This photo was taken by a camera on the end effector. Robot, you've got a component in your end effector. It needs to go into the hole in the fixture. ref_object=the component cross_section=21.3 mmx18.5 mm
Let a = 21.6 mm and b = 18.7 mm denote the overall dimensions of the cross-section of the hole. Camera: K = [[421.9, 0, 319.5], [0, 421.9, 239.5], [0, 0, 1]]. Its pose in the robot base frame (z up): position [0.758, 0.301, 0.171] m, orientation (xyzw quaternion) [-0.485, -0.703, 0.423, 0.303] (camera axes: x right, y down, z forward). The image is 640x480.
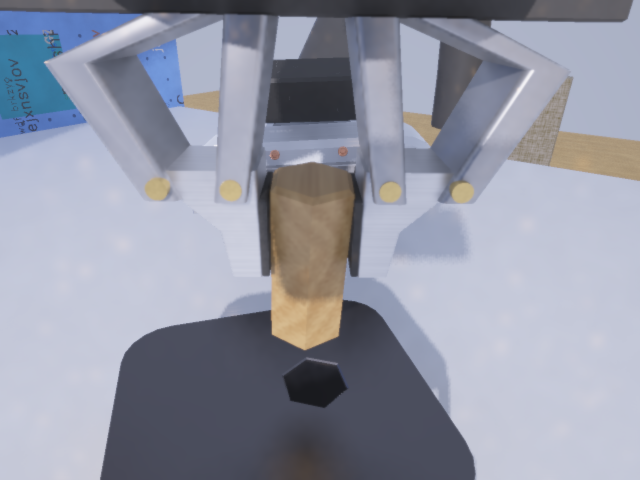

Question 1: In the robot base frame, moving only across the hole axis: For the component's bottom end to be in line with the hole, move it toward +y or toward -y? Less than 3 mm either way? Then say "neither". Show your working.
Move to the right ≈ 3.0 mm, along [-0.36, 0.93, 0.00]
Move away from the viewer ≈ 3.3 mm, along [-0.93, -0.36, 0.00]
y: 3.0 × 0.93 + 3.3 × -0.36 = 1.6 mm
So: neither
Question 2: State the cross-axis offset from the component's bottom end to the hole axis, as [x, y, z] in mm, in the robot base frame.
[-4.2, 1.6, 0.0]
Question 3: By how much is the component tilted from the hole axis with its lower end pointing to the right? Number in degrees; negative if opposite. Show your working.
Lower end at (305, 324)
30 mm back along its center line: (309, 239)
If it were straight, that would be at (305, 231)
The difference has a component of 4.5 px to the right
At about 3.94 px/mm, that's 4.5 / 3.94 = 1.1 mm
Its top leans asin(1.1 / 30) = 2° that way, so its lower end points to the left
So: -2
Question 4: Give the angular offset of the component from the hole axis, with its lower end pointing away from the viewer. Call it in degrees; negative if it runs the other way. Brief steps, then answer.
If it were straight, the component would be seen about 51° from end-on
It's seen about 44° from end-on
Its top leans 51 - 44 = 7° toward the viewer, so its lower end points away from the viewer
So: 7
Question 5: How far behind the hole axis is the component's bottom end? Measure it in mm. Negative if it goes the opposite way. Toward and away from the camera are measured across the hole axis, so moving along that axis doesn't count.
-3.3
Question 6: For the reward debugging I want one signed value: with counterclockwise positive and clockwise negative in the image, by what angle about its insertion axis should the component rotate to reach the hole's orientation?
15°
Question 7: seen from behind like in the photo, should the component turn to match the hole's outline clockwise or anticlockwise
anticlockwise
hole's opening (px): (314, 380)
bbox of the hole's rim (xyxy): [284, 359, 346, 406]
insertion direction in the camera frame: [-0.02, 0.89, 0.46]
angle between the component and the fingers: 8 deg
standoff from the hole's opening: 25.8 mm
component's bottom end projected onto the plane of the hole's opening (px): (305, 388)
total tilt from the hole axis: 8 deg
